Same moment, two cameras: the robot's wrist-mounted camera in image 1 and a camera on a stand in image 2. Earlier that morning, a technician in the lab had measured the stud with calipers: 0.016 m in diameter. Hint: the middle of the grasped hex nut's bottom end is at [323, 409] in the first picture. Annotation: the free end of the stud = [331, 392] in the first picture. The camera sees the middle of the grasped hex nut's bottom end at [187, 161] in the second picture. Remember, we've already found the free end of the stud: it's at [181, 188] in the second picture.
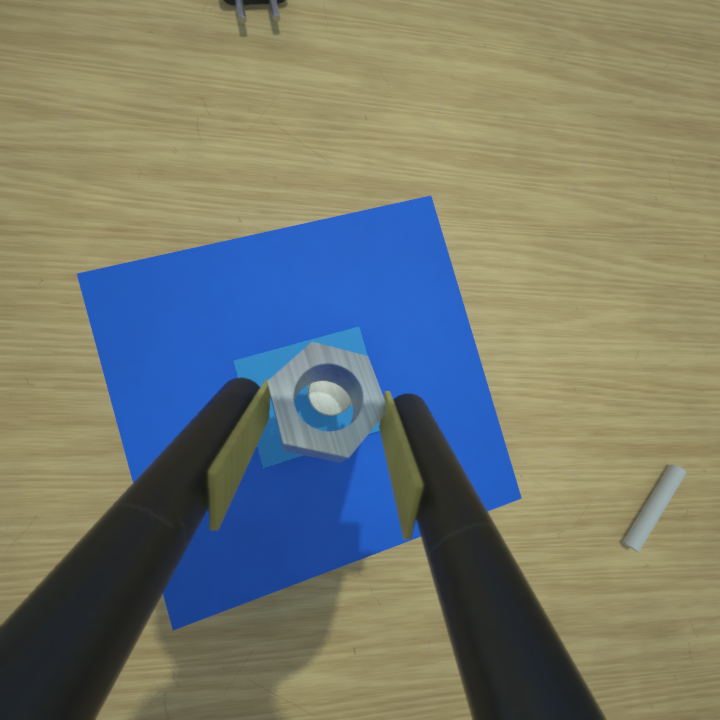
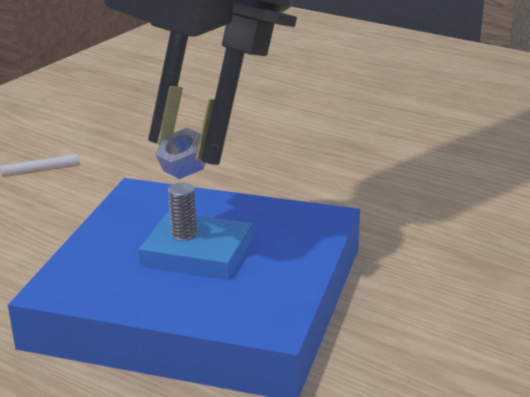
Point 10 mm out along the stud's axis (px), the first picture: [332, 394]
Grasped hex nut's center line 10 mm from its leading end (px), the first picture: [327, 400]
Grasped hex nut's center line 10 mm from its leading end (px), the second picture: [181, 149]
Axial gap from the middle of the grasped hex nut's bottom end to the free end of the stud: 16 mm
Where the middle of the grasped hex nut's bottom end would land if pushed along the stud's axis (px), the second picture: [188, 186]
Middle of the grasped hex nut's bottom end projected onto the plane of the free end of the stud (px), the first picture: [323, 404]
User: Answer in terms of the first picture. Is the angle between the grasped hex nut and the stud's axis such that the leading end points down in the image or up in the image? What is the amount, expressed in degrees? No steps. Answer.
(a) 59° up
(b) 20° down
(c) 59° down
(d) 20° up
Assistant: b
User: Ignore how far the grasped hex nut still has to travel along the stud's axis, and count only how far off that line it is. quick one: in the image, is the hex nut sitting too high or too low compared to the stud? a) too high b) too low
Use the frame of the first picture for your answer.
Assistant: b
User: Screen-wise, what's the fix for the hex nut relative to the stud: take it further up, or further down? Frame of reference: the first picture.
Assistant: Take it further up on the screen.
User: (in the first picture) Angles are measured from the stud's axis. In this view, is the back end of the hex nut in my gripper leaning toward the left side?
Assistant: No
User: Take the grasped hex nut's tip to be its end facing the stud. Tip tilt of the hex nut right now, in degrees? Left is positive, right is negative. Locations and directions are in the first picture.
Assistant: +6°
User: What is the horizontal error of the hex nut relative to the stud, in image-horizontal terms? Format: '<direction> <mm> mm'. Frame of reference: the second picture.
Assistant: right 4 mm
